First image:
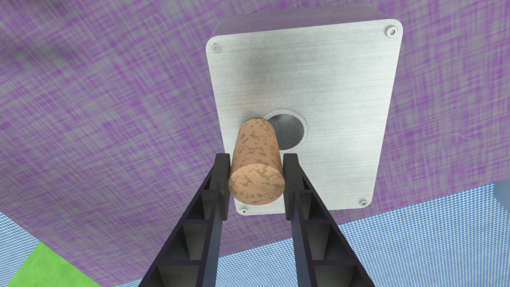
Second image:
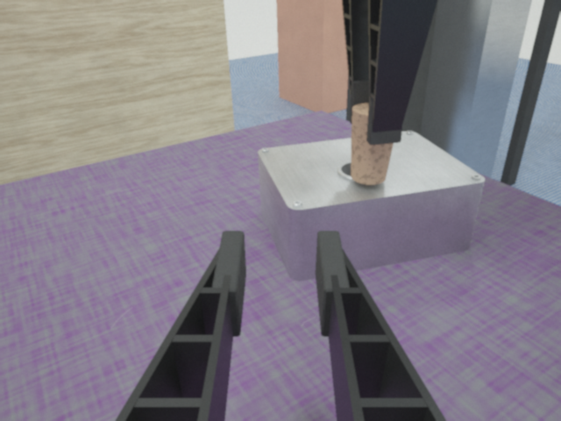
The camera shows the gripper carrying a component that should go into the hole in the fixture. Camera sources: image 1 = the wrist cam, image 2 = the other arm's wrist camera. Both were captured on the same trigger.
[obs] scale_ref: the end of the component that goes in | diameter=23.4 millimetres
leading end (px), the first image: x=256, y=134
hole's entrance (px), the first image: x=282, y=132
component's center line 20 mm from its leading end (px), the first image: x=256, y=156
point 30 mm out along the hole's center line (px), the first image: x=287, y=166
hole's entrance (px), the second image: x=360, y=169
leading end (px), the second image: x=368, y=177
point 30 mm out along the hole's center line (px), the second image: x=363, y=122
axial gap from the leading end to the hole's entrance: 2 mm
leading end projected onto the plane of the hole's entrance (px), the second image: x=368, y=179
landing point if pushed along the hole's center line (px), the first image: x=256, y=132
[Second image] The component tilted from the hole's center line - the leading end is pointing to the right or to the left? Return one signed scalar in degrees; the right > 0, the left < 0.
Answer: -2
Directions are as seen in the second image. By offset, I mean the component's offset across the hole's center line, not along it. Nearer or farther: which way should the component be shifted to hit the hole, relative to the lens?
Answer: Farther
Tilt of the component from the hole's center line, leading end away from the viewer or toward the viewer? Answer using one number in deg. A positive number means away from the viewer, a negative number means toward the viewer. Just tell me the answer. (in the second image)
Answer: -1
